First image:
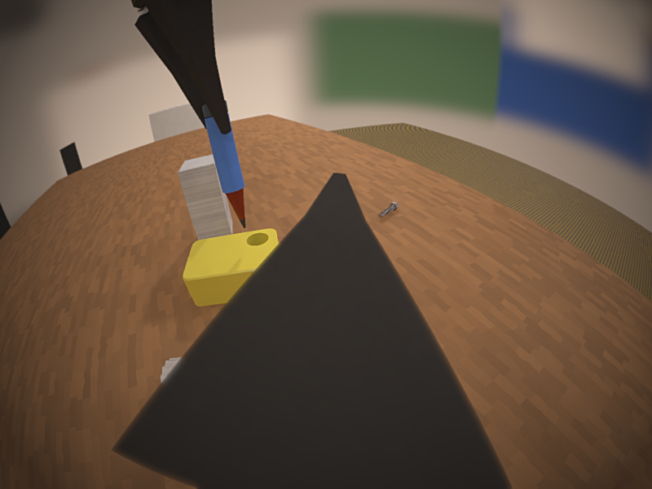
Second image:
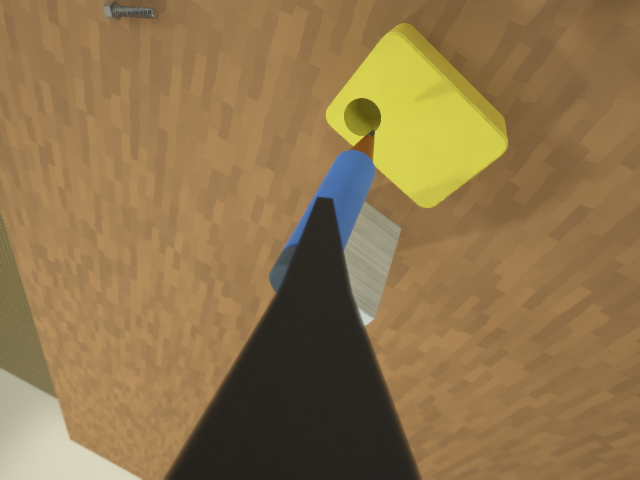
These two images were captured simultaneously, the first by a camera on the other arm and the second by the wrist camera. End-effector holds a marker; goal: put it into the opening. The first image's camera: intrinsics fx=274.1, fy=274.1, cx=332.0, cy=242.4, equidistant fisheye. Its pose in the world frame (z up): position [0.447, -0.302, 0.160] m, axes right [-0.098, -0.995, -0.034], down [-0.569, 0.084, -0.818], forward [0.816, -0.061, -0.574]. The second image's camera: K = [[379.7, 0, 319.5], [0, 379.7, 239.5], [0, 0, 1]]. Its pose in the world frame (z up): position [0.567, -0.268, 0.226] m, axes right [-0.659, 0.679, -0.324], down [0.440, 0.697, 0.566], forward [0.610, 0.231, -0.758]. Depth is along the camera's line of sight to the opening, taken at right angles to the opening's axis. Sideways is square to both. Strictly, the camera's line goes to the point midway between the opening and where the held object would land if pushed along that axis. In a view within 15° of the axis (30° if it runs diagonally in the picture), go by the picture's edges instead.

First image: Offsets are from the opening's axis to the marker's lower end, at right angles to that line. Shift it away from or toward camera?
Away

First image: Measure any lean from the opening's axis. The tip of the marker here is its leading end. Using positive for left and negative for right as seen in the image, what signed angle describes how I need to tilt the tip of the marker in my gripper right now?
3°

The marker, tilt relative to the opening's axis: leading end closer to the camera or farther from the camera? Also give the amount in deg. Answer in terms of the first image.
6 degrees closer
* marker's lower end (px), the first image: (244, 227)
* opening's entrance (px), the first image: (257, 239)
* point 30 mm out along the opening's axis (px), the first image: (251, 208)
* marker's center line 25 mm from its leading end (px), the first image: (236, 200)
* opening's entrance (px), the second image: (362, 117)
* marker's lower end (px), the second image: (372, 131)
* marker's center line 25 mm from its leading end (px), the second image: (360, 157)
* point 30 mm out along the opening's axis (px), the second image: (346, 138)
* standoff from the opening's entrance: 16.3 mm
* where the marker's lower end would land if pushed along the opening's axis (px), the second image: (379, 120)
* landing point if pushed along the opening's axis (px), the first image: (248, 243)

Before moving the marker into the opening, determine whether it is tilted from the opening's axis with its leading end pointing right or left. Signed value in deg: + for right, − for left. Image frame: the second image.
0
